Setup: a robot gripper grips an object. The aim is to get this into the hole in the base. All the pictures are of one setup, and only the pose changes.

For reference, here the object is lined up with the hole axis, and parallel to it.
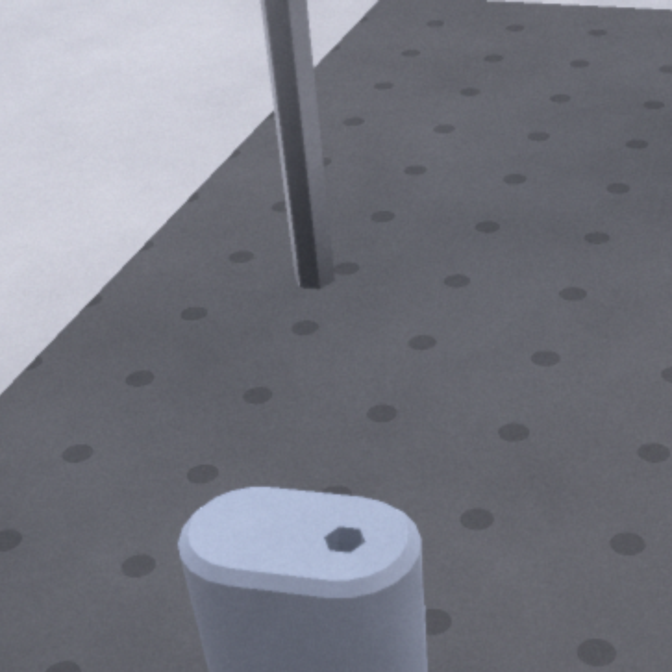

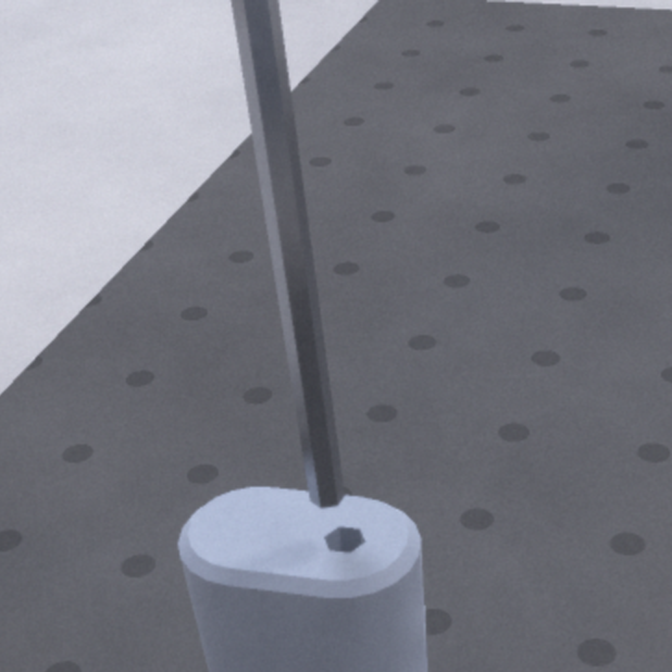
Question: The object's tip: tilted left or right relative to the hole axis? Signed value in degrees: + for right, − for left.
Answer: 1
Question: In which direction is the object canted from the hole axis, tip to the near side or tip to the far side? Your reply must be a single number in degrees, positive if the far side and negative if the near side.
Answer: -4
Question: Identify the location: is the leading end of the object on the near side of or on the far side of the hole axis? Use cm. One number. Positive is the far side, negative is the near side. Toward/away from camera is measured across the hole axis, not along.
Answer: 0.0

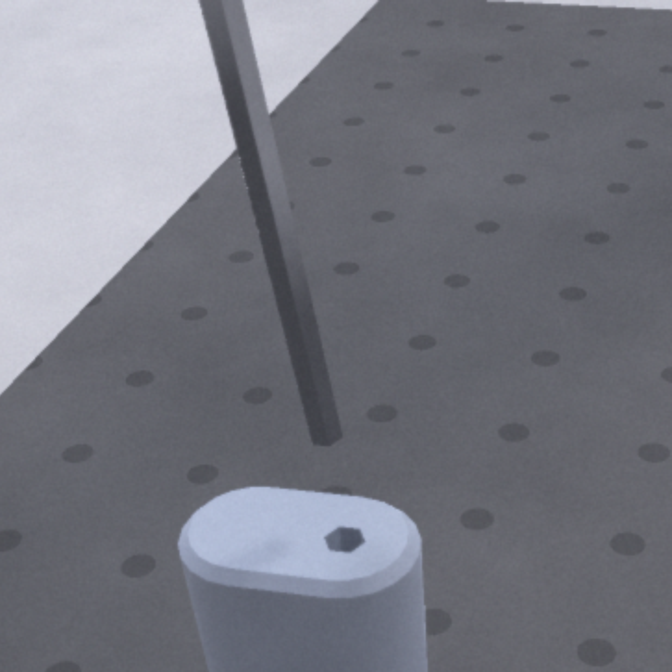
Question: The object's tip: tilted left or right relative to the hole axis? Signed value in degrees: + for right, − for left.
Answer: 6
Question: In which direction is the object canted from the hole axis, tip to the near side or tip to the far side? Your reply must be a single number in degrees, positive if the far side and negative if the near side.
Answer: 3
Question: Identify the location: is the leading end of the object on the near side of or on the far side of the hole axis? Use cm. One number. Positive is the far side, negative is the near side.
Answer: 0.3

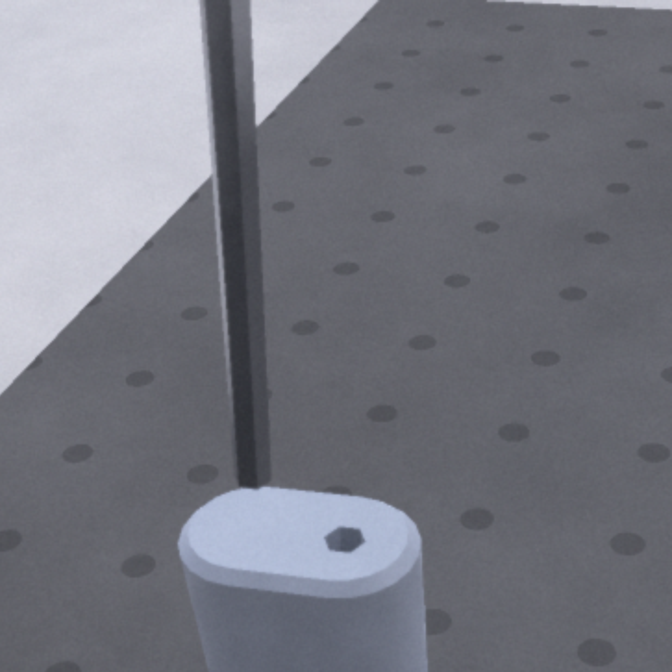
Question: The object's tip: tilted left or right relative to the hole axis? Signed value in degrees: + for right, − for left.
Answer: -5
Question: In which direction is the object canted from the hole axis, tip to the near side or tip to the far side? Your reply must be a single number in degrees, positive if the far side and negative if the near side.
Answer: 3
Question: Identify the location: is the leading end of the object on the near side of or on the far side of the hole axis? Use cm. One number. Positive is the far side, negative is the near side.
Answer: -0.5

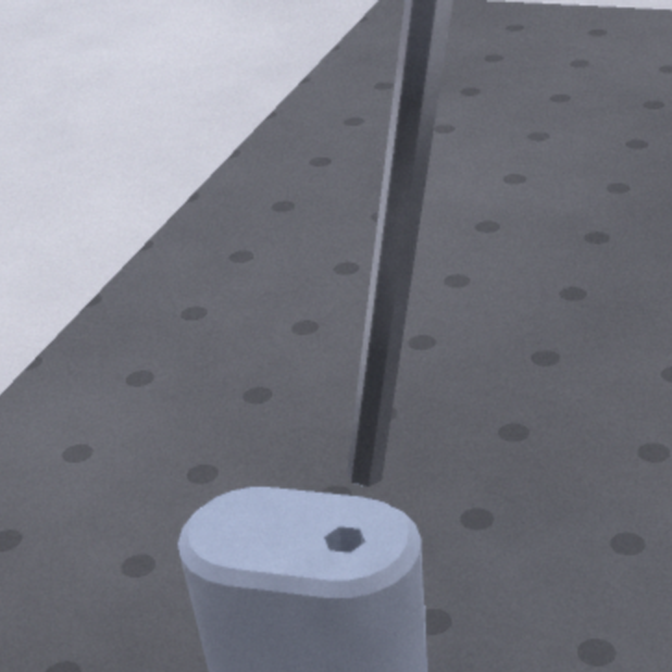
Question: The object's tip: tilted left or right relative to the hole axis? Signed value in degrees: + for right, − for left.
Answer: -11
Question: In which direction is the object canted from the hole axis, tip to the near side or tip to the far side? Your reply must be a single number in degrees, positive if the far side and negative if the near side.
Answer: -1
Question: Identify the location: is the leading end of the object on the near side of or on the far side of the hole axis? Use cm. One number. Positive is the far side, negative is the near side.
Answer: -0.1

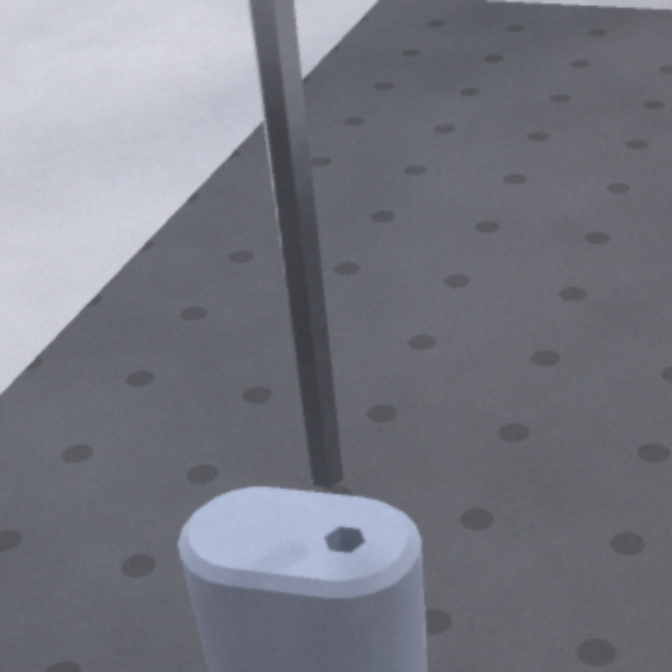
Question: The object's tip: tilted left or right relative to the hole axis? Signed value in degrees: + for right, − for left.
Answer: 0
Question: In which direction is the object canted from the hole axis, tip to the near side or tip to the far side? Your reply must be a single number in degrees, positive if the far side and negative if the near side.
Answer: 4
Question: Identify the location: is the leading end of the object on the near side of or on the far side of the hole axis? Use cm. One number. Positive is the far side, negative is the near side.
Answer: 0.1
